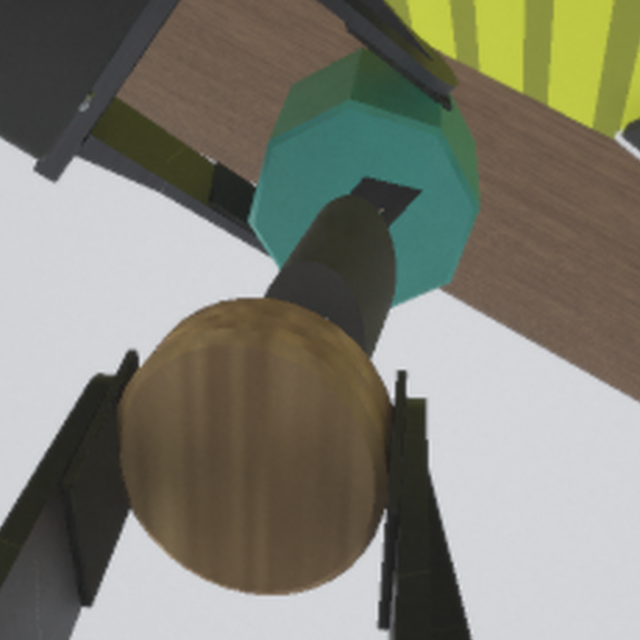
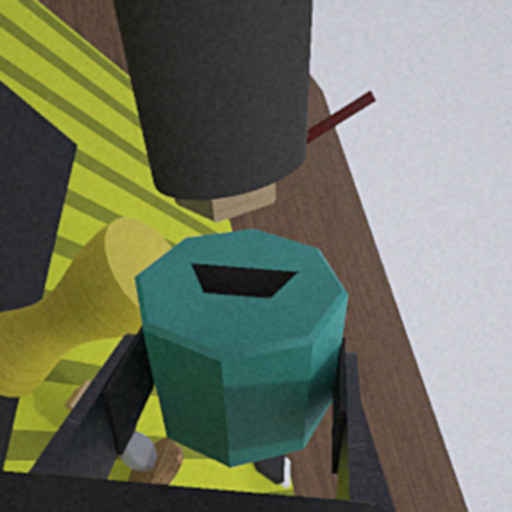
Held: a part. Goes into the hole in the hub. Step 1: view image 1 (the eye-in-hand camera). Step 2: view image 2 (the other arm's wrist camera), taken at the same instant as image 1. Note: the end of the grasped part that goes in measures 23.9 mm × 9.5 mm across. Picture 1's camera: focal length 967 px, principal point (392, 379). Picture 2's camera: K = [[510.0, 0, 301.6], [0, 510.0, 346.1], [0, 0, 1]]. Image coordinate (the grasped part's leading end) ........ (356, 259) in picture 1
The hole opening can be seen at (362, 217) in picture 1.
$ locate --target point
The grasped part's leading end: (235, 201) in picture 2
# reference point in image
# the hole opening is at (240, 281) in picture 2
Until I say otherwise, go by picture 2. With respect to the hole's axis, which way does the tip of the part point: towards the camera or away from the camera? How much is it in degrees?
Away, 8°
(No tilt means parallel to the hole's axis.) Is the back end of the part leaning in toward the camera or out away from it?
toward
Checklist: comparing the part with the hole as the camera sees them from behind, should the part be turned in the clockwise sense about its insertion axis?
Yes
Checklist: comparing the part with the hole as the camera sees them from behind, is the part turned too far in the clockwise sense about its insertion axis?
No
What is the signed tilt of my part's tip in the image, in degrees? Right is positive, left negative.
2°
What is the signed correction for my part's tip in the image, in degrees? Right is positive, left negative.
-2°
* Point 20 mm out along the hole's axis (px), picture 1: (356, 257)
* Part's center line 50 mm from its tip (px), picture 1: (300, 370)
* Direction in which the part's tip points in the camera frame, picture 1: [0.15, -0.47, 0.87]
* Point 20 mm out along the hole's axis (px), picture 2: (238, 207)
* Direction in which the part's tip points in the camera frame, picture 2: [-0.04, 0.62, 0.79]
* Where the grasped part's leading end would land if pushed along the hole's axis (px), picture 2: (238, 281)
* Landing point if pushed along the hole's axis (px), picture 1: (363, 215)
